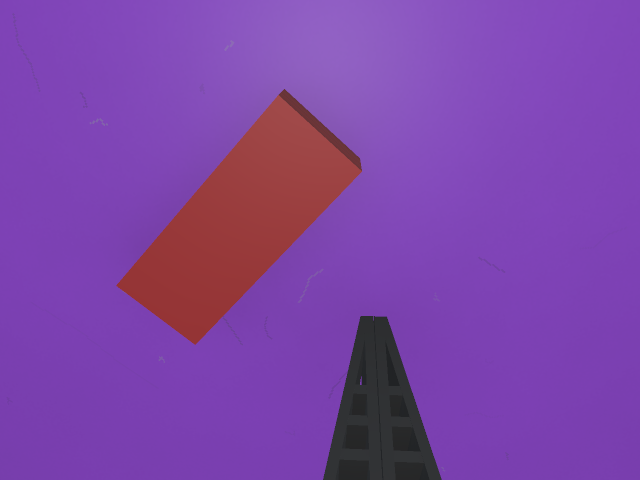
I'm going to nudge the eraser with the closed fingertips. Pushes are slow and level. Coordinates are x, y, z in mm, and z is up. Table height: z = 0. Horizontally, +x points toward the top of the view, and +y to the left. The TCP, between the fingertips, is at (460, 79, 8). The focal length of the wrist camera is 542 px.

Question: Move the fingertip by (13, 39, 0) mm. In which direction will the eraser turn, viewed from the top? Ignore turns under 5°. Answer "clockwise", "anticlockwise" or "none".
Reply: clockwise

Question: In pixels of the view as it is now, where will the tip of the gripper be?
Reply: (210, 282)

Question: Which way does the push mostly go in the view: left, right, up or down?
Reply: left
